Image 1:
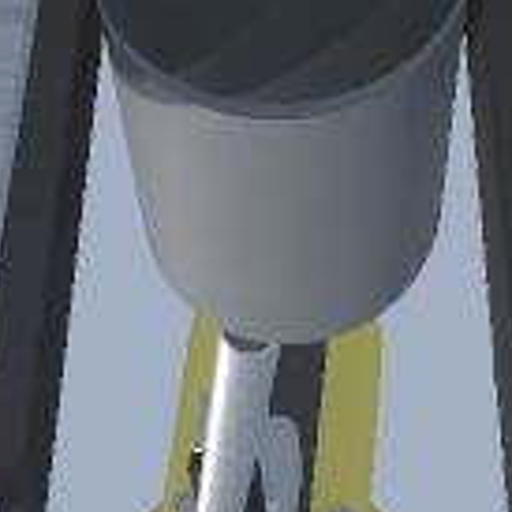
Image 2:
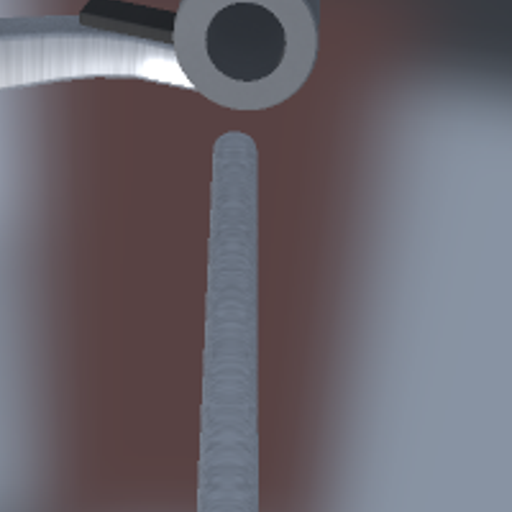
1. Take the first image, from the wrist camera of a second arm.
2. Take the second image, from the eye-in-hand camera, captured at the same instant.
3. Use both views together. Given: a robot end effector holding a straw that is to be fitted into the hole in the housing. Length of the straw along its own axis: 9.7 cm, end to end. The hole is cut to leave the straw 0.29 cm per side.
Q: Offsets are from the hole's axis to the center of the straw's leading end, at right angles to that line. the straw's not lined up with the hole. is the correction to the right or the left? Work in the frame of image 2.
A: to the left
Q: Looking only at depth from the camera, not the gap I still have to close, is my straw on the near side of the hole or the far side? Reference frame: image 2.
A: It's on the far side.
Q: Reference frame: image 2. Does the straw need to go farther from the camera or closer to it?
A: Closer to the camera, by 3.8 mm.
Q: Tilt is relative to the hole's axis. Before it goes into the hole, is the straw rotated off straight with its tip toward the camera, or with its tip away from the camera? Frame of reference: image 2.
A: It's rotated with its tip toward the camera.
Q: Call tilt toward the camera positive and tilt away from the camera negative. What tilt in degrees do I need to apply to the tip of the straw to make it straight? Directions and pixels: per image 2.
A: -5°
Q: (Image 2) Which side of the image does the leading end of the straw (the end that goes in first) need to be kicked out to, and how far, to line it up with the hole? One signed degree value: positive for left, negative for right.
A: -4°
